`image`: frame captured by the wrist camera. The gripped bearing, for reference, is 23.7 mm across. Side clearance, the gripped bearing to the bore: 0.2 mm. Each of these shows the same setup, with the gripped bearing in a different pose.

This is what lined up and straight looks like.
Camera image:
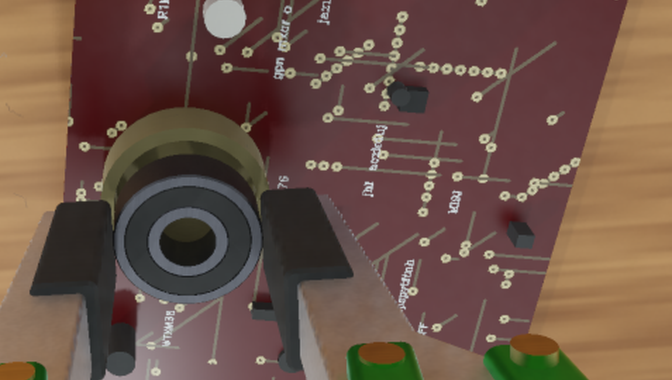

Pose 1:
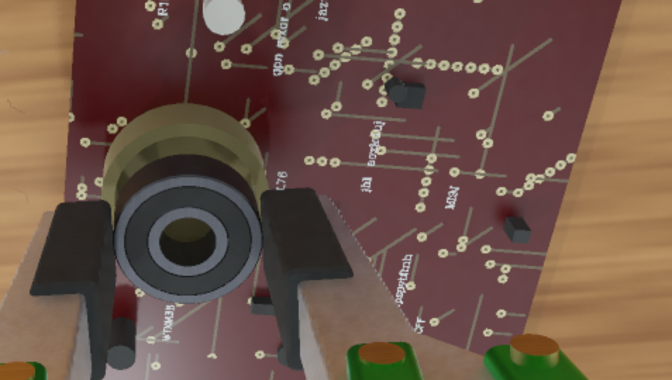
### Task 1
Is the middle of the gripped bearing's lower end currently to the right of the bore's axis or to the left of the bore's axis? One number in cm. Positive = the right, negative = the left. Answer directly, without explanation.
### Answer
0.00
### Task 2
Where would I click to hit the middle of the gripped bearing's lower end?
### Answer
(186, 218)

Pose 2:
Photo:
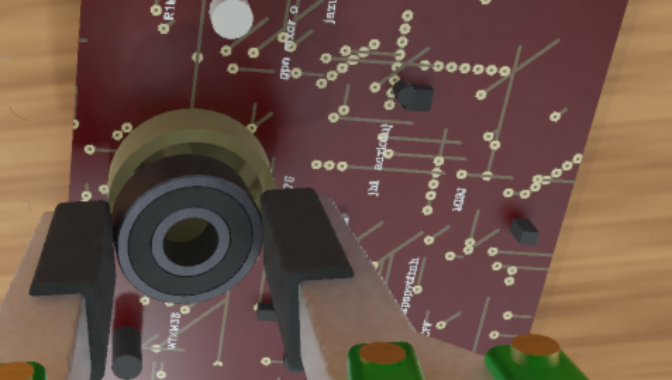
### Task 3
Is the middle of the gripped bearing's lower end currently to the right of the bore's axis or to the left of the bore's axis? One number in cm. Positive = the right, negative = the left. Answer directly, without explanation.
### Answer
-0.20
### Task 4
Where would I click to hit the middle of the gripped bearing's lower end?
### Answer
(182, 218)
